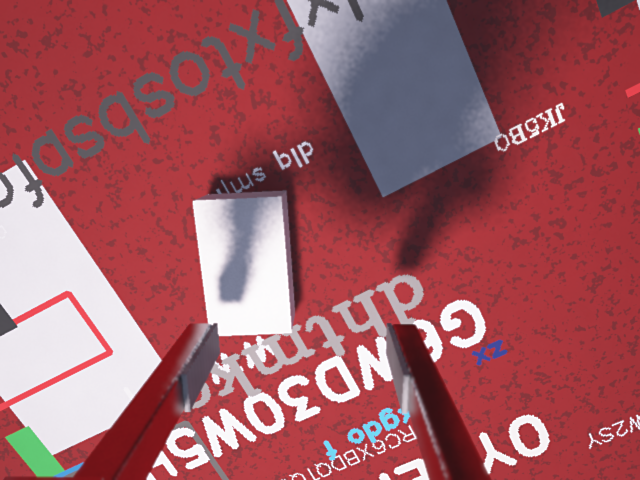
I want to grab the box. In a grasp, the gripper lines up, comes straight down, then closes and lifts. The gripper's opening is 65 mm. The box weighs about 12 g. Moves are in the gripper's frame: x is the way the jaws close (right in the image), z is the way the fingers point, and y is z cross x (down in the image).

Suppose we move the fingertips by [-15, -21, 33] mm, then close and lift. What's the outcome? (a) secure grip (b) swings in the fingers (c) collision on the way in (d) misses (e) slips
a
